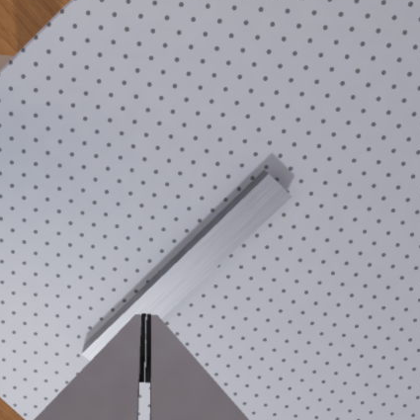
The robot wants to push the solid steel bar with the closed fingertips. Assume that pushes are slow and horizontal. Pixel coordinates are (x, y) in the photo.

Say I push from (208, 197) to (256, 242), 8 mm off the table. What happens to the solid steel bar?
It slides, and turns clockwise by about 20° (seen from above).
